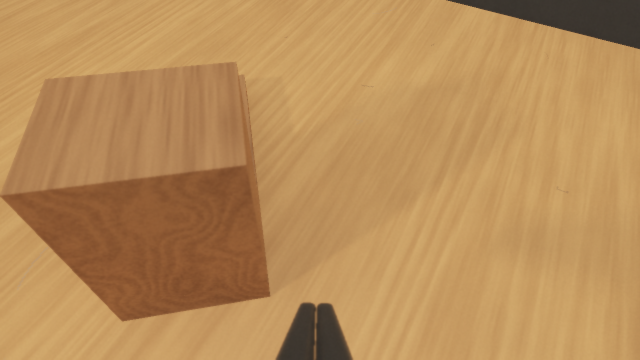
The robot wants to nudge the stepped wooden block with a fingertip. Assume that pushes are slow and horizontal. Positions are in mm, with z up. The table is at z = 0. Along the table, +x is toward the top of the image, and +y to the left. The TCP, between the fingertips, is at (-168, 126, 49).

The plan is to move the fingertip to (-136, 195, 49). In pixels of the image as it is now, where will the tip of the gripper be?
(80, 208)

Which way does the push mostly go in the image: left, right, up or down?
left

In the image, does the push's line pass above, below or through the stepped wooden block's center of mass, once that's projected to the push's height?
Below it

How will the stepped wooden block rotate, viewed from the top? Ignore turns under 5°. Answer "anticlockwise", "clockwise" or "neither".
clockwise

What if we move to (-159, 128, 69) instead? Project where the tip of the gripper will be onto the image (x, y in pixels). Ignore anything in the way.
(311, 244)

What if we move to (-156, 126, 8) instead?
(314, 328)

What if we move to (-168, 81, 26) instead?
(472, 348)
